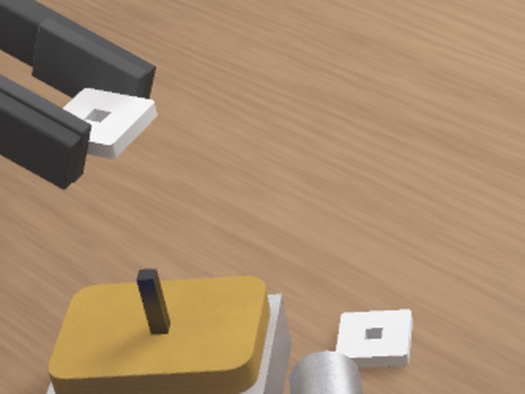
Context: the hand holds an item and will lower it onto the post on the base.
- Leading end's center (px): (101, 130)
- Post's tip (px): (146, 274)
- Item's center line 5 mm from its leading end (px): (98, 117)
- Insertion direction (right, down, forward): [0.10, 0.79, 0.61]
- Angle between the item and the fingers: 68 degrees
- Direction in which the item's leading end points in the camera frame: [0.06, 0.78, 0.63]
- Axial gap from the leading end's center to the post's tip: 63 mm
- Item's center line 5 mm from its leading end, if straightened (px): (97, 117)
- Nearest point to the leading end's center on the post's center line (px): (106, 125)
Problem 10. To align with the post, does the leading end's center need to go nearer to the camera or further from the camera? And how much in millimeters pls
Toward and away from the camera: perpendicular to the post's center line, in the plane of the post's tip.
Further, 3 mm
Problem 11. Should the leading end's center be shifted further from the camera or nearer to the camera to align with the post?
Further
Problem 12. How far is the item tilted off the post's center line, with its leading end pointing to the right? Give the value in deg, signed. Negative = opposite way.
-2
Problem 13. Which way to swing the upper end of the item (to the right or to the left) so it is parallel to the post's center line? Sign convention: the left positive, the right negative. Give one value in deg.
2
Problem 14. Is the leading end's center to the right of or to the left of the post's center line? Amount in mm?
Left, 2 mm
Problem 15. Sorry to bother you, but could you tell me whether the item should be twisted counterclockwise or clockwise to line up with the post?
Counterclockwise
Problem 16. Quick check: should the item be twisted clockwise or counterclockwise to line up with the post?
counterclockwise
